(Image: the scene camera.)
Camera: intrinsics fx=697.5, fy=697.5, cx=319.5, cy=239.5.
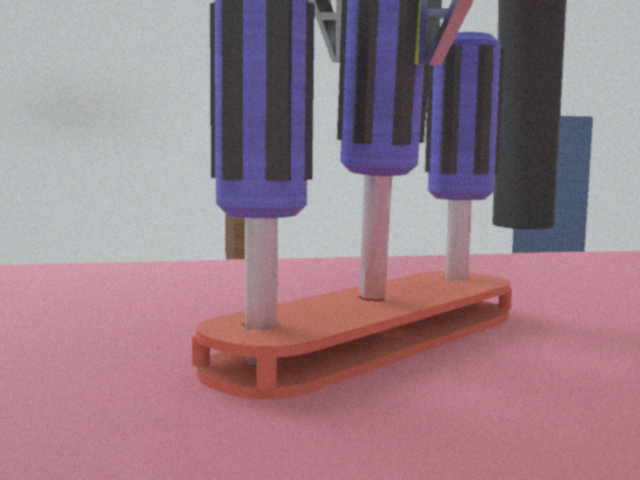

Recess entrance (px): (375,297)
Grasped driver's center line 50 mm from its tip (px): (379,148)
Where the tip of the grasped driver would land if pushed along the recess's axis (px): (371,298)
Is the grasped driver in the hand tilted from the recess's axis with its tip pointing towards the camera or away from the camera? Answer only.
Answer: Away
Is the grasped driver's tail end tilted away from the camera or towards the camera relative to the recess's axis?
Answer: Towards
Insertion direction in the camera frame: [-0.01, 0.99, 0.13]
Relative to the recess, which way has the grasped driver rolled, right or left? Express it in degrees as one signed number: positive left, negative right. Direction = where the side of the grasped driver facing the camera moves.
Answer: -2.4
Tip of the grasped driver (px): (372,296)
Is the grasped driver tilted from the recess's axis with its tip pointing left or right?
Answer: Left
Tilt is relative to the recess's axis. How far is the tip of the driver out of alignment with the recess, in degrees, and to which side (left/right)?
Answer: 1.5 degrees, left
